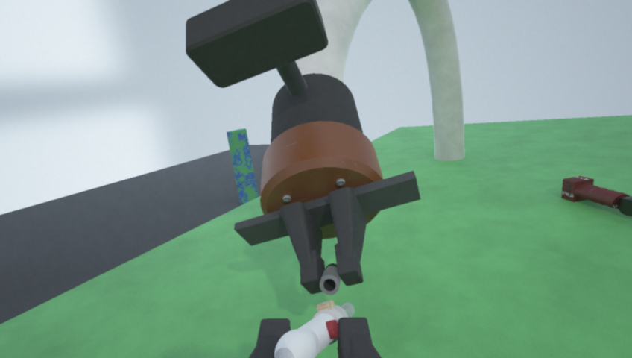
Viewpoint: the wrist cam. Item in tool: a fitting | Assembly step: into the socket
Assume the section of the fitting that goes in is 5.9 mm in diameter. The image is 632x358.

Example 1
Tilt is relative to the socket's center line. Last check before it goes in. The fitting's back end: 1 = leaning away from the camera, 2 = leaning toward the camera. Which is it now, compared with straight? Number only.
2

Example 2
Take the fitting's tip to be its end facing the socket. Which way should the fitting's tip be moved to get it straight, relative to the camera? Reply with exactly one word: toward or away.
toward

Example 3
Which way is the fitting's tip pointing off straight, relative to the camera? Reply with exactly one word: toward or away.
away

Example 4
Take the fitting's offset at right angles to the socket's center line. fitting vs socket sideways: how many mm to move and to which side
10.4 mm, left

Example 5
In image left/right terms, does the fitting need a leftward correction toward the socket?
Yes

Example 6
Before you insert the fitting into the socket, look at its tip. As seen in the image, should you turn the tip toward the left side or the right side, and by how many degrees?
The left side, 18 degrees

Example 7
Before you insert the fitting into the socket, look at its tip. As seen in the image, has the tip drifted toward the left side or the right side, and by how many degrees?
The right side, 18 degrees

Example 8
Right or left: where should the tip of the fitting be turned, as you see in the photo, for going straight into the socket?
left

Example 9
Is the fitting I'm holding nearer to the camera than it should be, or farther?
It's farther than it should be.

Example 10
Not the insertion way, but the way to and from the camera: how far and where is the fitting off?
2.9 mm too far from the camera
